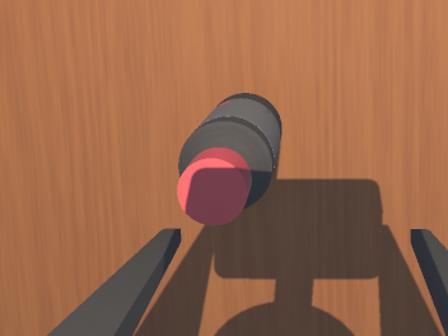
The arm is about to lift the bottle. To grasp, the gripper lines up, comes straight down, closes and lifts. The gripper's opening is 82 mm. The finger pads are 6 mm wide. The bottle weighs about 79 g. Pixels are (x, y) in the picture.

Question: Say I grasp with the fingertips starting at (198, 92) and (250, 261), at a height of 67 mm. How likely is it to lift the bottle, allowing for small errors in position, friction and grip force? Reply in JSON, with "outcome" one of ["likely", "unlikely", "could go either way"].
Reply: {"outcome": "likely"}
